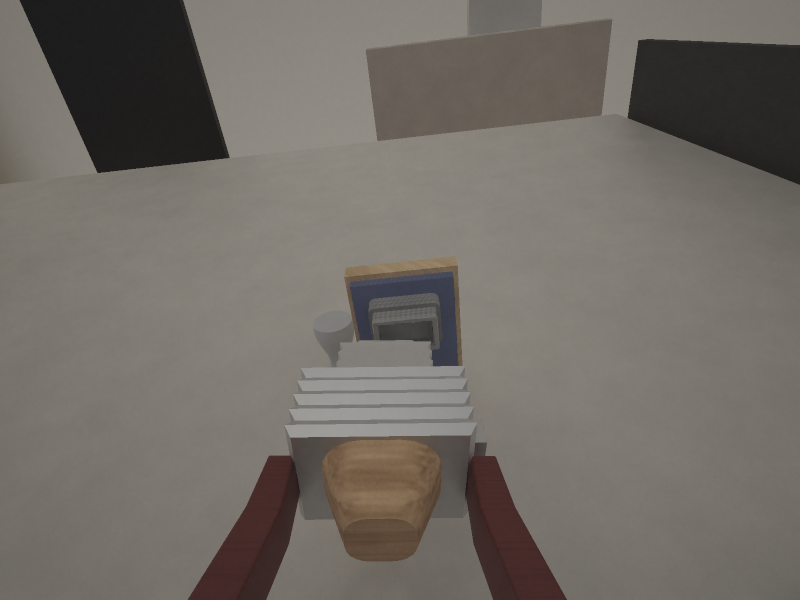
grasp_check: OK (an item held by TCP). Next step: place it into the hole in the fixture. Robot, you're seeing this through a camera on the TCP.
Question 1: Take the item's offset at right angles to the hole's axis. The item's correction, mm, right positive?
8.9 mm

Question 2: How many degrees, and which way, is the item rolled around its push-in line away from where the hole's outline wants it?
6° clockwise.

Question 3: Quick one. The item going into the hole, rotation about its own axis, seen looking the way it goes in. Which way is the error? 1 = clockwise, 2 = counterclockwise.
1

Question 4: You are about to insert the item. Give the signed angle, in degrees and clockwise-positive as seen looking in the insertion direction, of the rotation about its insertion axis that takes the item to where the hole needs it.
-6°
